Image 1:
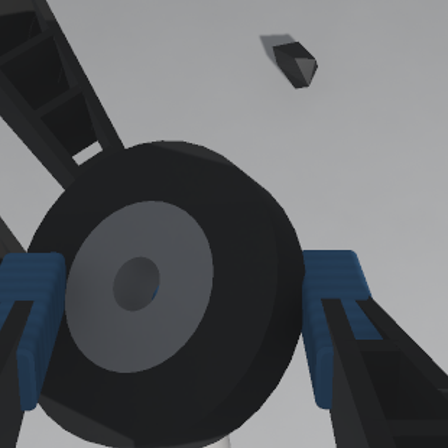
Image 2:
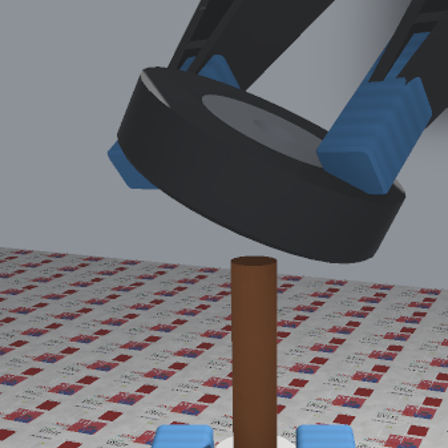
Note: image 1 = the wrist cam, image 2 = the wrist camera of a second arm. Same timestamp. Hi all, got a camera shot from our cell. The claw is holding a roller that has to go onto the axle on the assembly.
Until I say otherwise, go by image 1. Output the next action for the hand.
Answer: Tilt the roller's rear end 26° to the right and 3° further from the camera, pivoting on its leading end. Shift the roller 1.9 mm to the left and 2.4 mm further from the camera. Then guide it straight on.
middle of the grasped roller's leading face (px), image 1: (173, 301)
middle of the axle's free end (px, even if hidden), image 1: (164, 319)
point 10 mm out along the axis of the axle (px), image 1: (157, 290)
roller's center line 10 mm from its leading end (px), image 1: (136, 284)
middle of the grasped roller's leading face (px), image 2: (248, 192)
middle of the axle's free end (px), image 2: (253, 260)
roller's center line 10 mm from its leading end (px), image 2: (276, 132)
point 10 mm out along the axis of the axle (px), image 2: (253, 195)
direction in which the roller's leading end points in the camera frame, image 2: [-0.42, 0.84, 0.35]
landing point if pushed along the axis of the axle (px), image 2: (249, 256)
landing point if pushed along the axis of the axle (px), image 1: (179, 330)
